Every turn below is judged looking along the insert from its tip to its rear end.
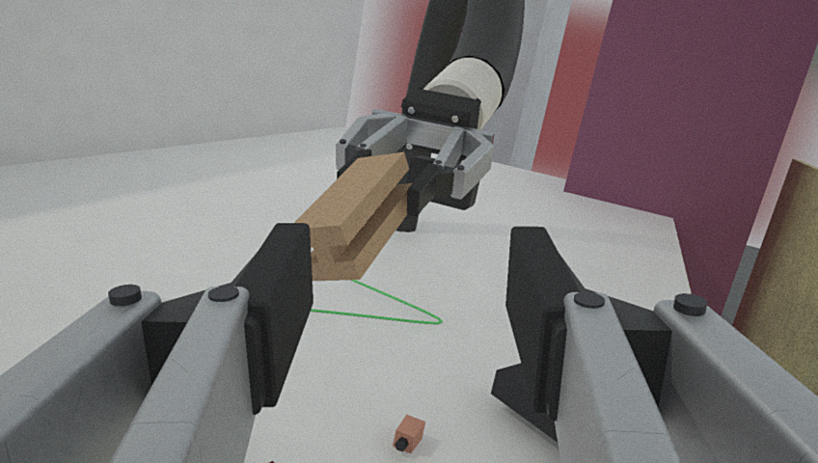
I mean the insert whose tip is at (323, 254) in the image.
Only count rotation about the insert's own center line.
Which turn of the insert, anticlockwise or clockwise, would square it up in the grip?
Clockwise
